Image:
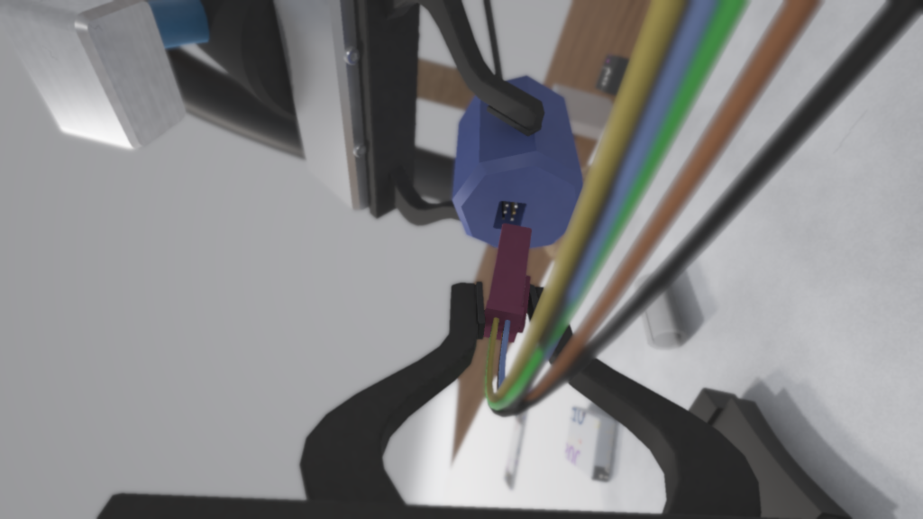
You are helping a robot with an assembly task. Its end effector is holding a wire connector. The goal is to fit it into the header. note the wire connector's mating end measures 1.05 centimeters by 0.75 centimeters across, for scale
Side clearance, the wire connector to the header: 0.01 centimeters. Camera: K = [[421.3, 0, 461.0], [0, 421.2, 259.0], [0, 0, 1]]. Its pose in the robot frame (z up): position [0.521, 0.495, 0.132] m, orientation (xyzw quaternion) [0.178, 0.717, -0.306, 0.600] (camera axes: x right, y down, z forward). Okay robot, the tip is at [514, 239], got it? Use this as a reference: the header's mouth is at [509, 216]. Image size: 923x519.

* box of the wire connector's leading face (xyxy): [497, 222, 532, 254]
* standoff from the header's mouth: 9.9 mm

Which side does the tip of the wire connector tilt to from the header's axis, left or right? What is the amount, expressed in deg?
9° right
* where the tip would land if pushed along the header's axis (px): [512, 212]
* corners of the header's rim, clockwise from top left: [499, 200], [528, 203], [519, 231], [492, 228]

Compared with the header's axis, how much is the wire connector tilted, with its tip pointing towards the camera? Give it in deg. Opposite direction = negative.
-1

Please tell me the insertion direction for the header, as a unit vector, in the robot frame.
[0.00, -1.00, 0.07]

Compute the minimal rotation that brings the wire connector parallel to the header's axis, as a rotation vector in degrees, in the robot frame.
[-9, 0, 2]
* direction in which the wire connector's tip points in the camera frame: [0.19, -0.75, 0.64]

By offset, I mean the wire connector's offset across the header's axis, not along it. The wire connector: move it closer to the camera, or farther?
Farther

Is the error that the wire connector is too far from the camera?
No

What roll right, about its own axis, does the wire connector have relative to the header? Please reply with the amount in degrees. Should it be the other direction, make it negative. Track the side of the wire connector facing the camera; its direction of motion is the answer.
-3
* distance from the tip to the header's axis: 1.6 mm
